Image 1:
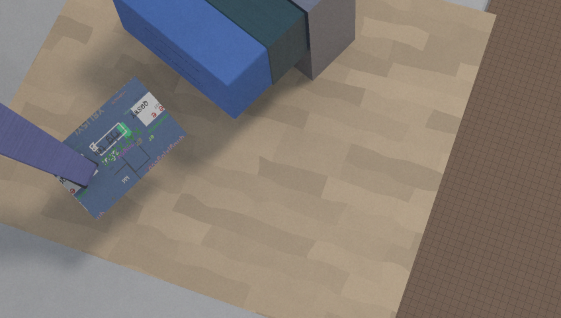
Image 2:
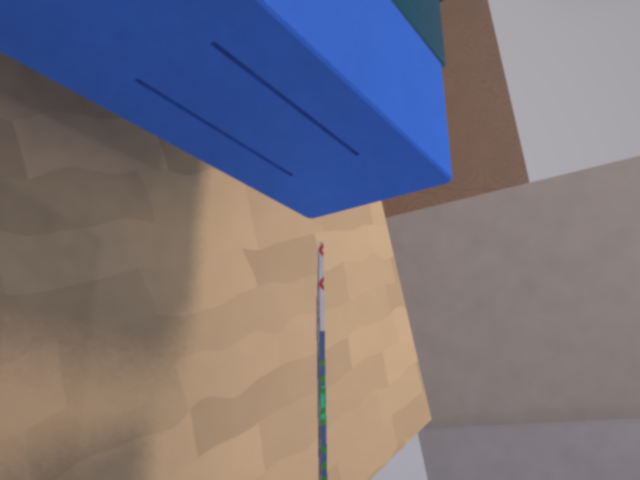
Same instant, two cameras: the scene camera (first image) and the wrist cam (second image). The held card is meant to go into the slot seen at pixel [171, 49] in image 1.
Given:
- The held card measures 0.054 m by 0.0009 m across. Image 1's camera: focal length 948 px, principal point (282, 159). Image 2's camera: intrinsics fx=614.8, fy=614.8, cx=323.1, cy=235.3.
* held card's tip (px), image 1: (161, 105)
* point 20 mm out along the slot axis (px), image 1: (151, 68)
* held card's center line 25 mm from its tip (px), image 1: (135, 129)
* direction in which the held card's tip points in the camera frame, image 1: [0.68, -0.68, 0.27]
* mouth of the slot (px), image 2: (296, 107)
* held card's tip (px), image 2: (319, 280)
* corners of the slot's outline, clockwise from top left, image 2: (212, 46), (217, 44), (358, 152), (353, 154)
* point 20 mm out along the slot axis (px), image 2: (296, 189)
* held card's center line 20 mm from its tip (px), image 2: (320, 364)
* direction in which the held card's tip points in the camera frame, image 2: [-0.02, -0.94, 0.35]
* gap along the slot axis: 33.2 mm
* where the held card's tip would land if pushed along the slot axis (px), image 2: (317, 156)
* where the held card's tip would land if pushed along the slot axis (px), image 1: (195, 73)

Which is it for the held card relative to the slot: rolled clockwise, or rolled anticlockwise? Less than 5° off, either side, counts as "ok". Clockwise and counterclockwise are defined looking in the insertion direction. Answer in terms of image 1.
clockwise

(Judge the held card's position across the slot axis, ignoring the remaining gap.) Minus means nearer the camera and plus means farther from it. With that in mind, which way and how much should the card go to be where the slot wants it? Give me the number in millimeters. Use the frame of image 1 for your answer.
+2.7 mm

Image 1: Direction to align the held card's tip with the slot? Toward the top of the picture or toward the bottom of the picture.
up

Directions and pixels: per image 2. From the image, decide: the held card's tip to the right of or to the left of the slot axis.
right

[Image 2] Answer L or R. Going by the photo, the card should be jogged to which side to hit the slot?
L
